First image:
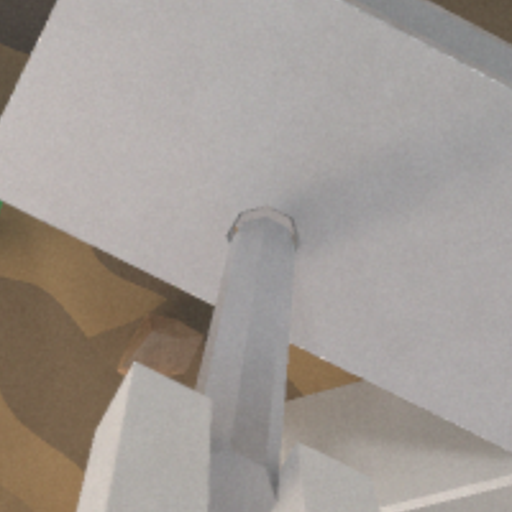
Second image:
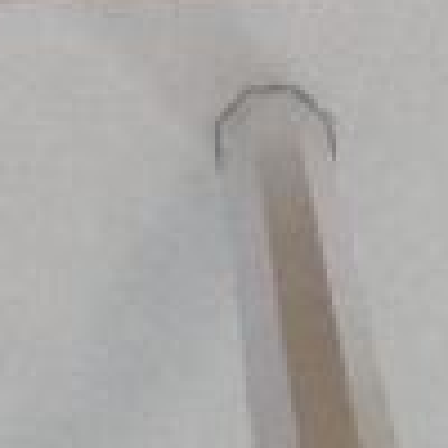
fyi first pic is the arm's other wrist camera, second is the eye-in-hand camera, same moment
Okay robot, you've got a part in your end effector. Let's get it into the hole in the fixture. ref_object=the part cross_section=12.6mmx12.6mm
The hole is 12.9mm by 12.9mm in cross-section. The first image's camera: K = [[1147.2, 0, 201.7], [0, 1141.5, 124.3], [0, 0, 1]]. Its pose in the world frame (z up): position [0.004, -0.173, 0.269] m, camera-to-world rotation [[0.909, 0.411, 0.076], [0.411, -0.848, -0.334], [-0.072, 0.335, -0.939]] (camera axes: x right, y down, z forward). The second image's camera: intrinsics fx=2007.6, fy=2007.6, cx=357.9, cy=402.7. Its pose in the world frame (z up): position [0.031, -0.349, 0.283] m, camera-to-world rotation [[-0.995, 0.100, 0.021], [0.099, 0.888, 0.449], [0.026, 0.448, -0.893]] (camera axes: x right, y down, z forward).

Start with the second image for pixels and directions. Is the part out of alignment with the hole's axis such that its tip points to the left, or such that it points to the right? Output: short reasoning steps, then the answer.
Tip at (272, 144)
50 mm back along its center line: (305, 344)
If it were straight, that would be at (266, 314)
The difference has a component of 40.7 px to the right
At about 10.17 px/mm, that's 40.7 / 10.17 = 4.0 mm
Its rear end leans asin(4.0 / 50) = 5° that way, so its tip points to the left
So: Left
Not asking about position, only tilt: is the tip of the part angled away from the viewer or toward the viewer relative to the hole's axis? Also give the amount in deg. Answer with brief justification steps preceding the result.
Tip at (272, 144)
50 mm back along its center line: (305, 344)
If it were straight, that would be at (266, 314)
The difference has a component of 29.4 px away from the viewer
At about 9.25 px/mm, that's 29.4 / 9.25 = 3.2 mm
Its rear end leans asin(3.2 / 50) = 4° that way, so its tip points toward the viewer
So: 4° toward
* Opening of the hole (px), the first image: (263, 239)
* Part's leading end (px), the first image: (262, 247)
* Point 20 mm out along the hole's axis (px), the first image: (261, 283)
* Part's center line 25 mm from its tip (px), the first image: (255, 293)
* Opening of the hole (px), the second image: (275, 143)
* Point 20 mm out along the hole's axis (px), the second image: (273, 203)
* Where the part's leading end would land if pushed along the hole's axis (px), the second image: (273, 138)
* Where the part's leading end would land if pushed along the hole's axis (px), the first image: (263, 242)
